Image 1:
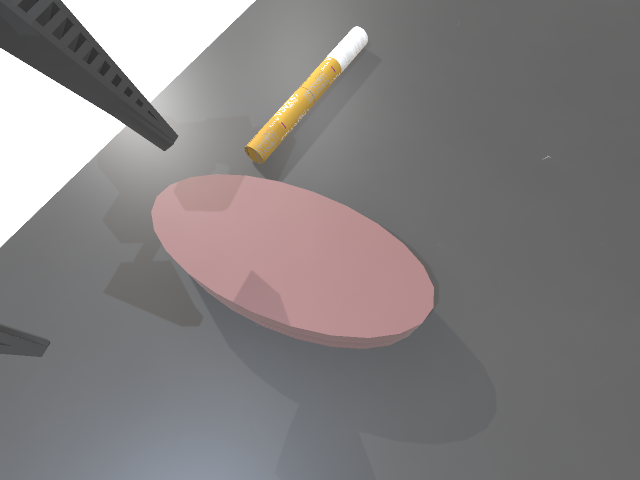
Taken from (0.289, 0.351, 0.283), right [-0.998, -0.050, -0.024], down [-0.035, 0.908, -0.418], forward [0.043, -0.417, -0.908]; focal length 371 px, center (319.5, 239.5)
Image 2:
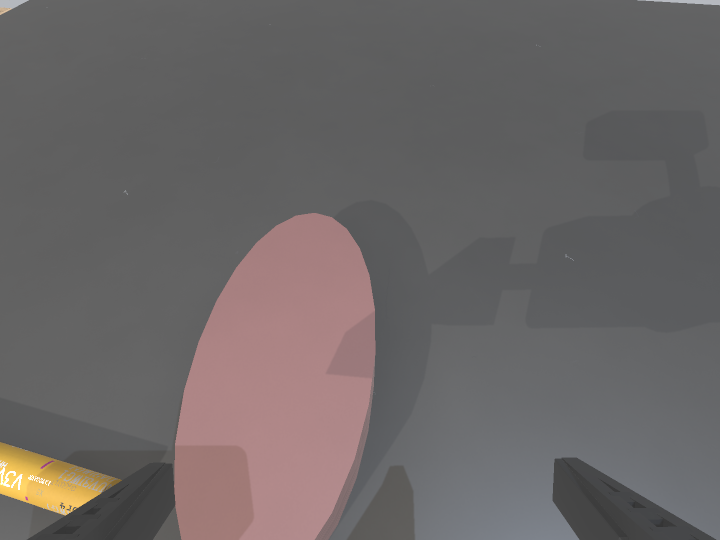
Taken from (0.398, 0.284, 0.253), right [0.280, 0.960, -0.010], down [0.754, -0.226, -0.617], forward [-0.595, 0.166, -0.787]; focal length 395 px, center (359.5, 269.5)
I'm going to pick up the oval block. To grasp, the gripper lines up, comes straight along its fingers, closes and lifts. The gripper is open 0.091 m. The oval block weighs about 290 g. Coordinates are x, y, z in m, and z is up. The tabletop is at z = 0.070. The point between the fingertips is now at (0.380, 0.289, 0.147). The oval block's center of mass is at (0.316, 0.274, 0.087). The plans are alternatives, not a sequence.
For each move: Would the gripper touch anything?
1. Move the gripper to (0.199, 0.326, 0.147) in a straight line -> No.
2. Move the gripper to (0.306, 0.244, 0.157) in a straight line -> No.
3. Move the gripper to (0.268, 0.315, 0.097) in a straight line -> Yes.
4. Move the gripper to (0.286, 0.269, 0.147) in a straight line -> No.
